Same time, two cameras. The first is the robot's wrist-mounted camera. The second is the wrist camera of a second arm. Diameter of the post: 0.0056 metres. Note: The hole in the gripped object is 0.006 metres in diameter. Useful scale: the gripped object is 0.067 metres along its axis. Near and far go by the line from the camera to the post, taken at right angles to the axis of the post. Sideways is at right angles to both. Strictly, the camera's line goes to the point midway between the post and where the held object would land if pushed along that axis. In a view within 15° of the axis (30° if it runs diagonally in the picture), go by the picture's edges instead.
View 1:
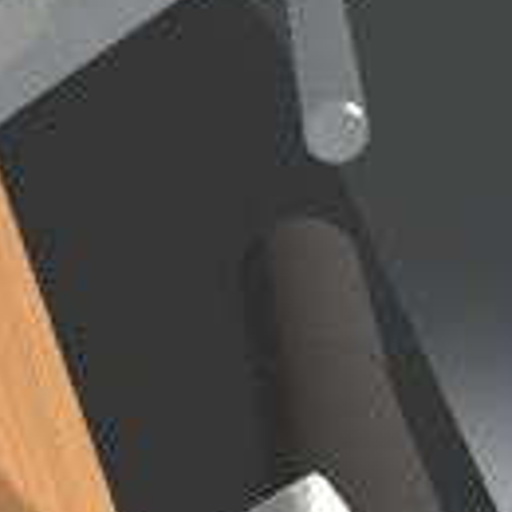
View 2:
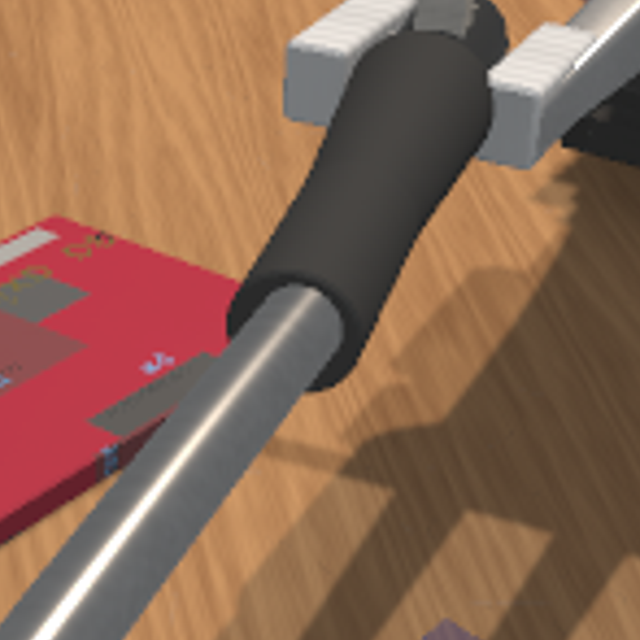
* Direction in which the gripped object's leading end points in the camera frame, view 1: [-0.09, -0.59, 0.80]
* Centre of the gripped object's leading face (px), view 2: [293, 334]
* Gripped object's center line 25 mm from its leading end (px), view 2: [368, 196]
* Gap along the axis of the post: 11.0 mm
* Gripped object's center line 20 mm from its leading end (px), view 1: [324, 396]

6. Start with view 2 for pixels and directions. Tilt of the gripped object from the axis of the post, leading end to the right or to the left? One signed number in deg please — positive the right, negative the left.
5

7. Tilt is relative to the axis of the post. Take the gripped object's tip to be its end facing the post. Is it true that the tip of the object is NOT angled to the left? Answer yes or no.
yes

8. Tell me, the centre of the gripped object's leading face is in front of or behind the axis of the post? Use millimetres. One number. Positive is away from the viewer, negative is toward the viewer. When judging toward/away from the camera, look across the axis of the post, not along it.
8.7
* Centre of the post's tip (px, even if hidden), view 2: [303, 321]
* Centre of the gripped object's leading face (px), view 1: [298, 271]
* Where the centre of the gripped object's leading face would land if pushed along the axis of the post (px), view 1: [293, 222]
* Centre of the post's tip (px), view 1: [336, 133]
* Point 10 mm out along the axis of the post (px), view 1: [343, 175]
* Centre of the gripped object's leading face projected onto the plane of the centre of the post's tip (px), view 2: [236, 406]
